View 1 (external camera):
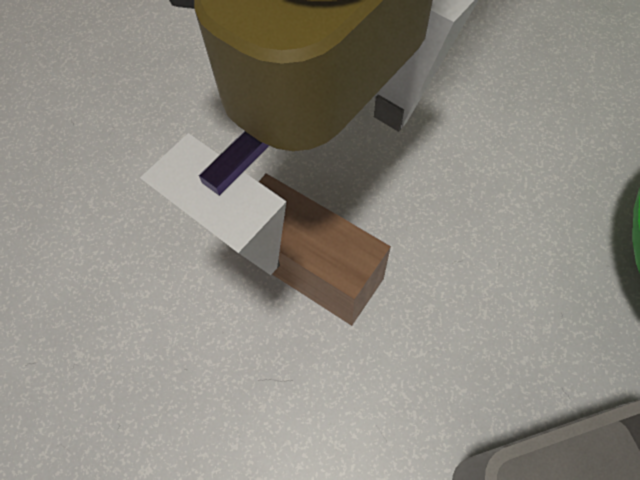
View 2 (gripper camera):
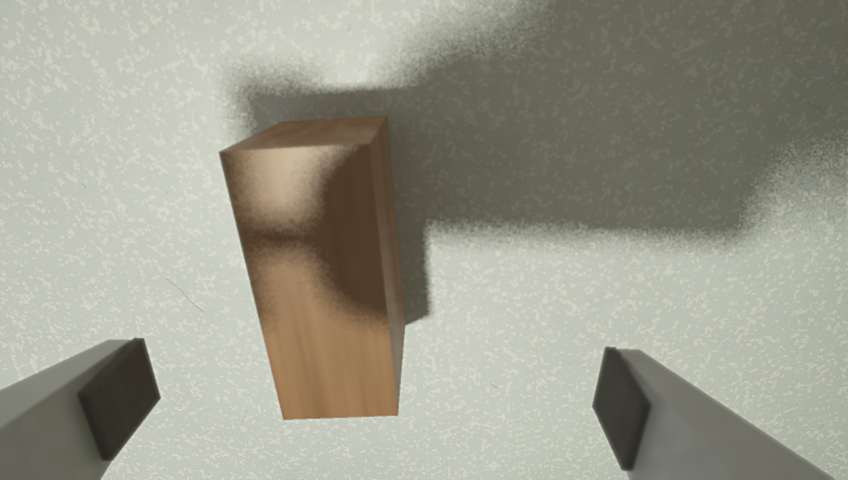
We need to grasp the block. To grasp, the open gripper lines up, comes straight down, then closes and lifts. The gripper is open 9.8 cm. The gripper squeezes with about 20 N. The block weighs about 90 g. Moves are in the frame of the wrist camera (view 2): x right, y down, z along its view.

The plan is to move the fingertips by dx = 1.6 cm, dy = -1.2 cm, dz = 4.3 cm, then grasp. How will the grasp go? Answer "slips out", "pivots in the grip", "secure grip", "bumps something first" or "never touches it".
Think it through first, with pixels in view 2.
Open fingertips: (288, 291) and (595, 297)
Their height above the table: 3.1 cm
Way in: a finger hits the block at (271, 347).
Answer: bumps something first
